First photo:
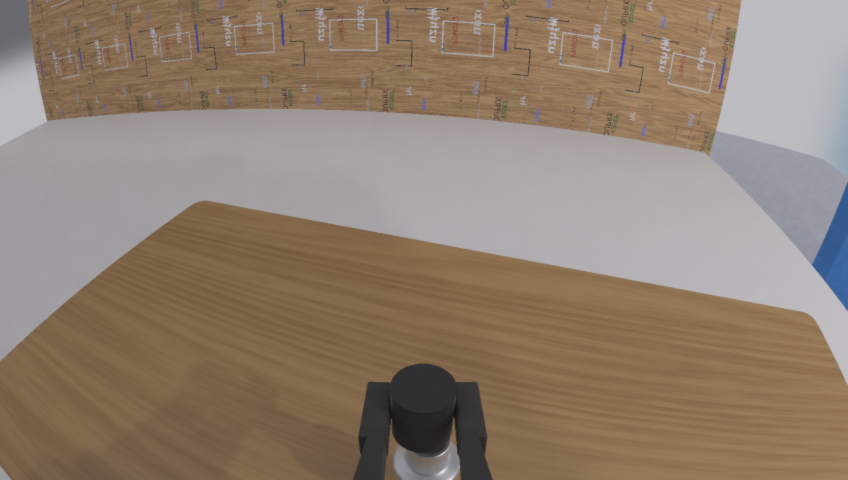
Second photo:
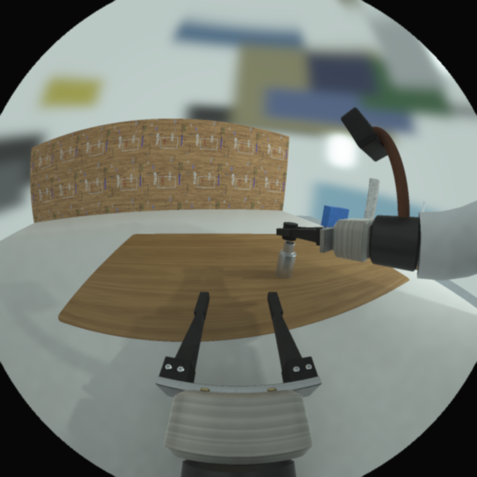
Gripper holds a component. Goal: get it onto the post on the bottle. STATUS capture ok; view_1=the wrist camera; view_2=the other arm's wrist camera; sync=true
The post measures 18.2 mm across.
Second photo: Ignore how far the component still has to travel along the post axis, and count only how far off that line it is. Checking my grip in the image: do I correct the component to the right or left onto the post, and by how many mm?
Right, 2.3 mm
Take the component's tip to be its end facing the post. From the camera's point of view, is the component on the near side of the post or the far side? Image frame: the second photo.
The near side.
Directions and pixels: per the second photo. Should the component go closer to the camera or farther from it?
Farther
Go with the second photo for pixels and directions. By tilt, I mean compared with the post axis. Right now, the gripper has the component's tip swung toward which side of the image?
Right
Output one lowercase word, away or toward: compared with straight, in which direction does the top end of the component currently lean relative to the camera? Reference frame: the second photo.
away
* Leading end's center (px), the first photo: [421, 428]
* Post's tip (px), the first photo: [428, 438]
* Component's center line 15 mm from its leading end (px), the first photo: [422, 405]
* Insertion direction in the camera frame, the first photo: [-0.03, 0.84, 0.54]
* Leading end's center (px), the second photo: [288, 238]
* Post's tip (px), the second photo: [289, 242]
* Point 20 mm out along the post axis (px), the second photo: [291, 230]
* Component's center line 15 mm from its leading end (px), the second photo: [290, 229]
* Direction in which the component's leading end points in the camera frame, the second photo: [-0.04, 0.96, 0.28]
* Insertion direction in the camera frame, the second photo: [-0.07, 0.94, 0.33]
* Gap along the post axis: 6.7 mm
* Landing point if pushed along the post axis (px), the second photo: [288, 242]
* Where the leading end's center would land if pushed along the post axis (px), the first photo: [421, 437]
